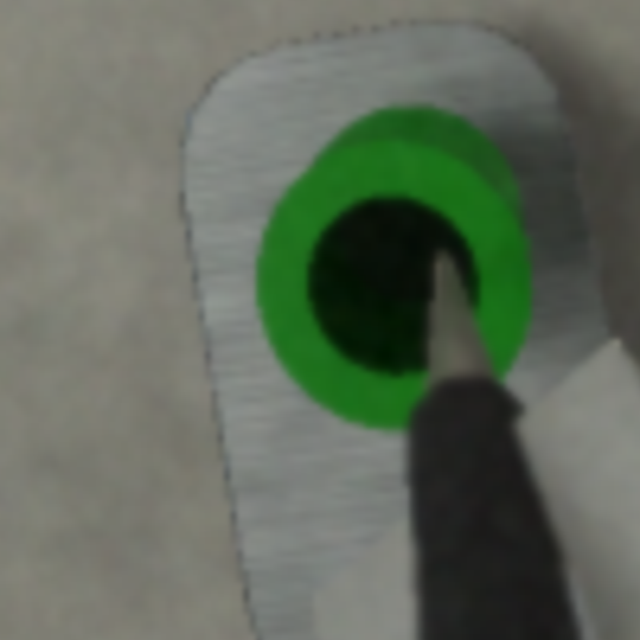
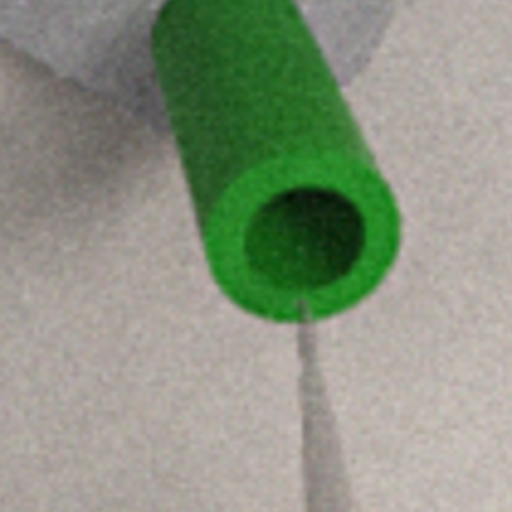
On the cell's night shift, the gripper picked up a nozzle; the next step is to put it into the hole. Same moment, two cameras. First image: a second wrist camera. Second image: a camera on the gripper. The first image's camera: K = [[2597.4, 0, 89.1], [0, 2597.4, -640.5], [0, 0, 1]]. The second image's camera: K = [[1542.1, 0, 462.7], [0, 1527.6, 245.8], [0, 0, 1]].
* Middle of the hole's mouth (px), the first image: (393, 284)
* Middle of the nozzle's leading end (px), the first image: (444, 260)
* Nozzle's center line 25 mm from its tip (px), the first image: (457, 350)
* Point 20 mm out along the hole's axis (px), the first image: (382, 320)
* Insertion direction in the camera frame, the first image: [0.15, 0.23, 0.96]
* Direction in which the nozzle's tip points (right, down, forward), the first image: [0.10, 0.12, 0.99]
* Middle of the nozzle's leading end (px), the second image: (301, 300)
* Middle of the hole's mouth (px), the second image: (305, 240)
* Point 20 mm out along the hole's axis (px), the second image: (346, 346)
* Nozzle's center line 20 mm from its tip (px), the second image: (317, 408)
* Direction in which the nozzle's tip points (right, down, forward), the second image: [-0.17, -0.45, 0.88]
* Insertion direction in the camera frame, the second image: [-0.27, -0.49, 0.83]
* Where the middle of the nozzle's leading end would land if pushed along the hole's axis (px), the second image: (292, 277)
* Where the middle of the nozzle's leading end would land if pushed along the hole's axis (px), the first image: (445, 253)
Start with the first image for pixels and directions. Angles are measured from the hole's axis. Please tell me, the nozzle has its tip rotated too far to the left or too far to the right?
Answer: Too far to the left.
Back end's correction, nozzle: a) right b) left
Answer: b
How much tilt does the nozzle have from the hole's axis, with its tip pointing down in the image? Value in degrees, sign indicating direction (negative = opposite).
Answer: -6
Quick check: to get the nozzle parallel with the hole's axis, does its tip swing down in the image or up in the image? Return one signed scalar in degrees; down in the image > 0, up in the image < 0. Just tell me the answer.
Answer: 6
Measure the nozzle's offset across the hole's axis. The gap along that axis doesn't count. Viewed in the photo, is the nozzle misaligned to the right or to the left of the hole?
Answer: Right
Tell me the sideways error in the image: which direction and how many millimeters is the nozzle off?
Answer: Right, 3.9 mm
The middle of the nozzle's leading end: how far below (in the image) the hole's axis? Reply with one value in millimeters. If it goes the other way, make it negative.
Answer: -2.2
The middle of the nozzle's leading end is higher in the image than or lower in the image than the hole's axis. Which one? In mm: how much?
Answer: Higher, 2.2 mm
